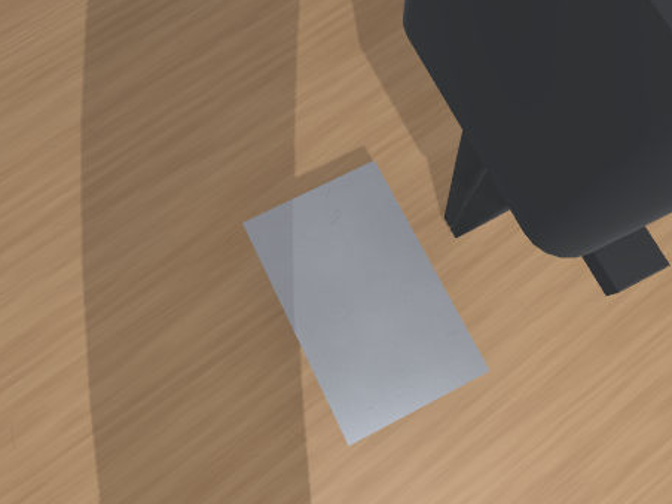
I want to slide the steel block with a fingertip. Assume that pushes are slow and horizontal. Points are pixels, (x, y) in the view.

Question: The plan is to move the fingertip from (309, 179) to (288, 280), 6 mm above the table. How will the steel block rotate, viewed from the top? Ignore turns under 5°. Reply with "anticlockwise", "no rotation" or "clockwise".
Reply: anticlockwise
